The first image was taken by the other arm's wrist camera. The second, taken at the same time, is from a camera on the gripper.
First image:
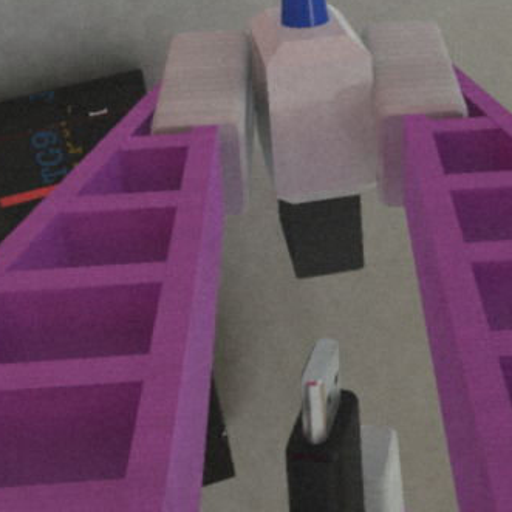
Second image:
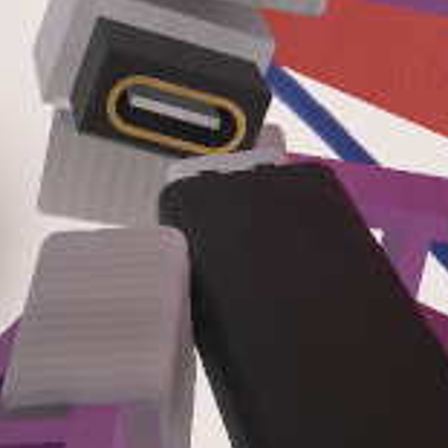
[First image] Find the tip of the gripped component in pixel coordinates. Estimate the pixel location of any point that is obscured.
(319, 359)

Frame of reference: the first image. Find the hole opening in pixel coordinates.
(319, 245)

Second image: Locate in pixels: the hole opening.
(177, 116)

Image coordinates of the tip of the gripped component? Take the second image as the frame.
(228, 169)

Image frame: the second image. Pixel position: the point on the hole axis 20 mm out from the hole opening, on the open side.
(218, 227)

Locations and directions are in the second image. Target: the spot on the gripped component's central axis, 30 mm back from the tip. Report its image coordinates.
(331, 382)

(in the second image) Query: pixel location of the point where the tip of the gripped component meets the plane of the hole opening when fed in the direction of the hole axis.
(202, 108)

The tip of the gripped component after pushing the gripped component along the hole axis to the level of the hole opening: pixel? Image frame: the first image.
(311, 254)

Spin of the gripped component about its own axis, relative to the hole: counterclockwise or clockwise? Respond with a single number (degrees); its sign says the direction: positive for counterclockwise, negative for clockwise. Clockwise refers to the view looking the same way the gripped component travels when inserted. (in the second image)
23

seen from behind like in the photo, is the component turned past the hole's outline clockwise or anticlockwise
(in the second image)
anticlockwise
